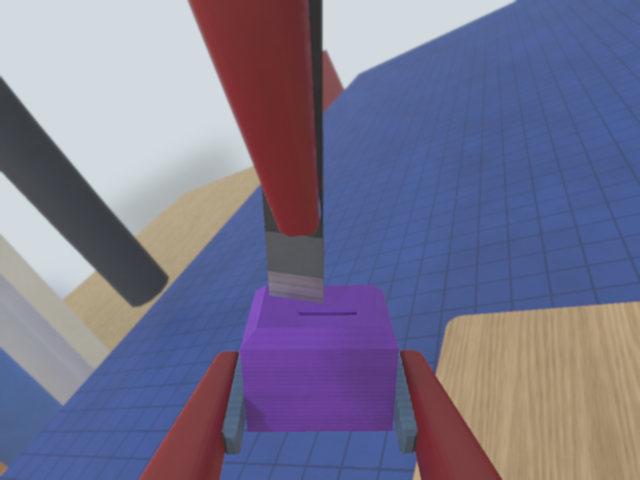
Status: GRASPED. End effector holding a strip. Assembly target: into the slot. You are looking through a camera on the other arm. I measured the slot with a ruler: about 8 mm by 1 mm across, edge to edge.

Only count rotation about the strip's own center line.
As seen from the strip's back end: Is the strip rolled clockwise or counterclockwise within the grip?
Clockwise
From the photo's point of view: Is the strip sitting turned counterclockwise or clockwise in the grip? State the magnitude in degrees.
Clockwise, 11°
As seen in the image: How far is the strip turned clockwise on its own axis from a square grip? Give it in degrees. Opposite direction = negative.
11
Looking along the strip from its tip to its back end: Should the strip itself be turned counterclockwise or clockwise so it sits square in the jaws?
Clockwise
